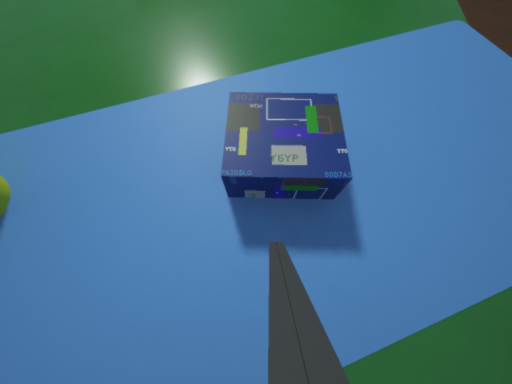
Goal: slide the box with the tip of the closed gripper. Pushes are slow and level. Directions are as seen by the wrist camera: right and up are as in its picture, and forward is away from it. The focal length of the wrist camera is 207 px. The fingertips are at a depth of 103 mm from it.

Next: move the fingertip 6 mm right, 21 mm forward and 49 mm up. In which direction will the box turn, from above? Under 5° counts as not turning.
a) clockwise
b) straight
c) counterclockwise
b

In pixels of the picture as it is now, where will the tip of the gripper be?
(281, 159)

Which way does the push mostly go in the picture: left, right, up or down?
up

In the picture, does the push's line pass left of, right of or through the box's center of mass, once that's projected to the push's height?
Through it
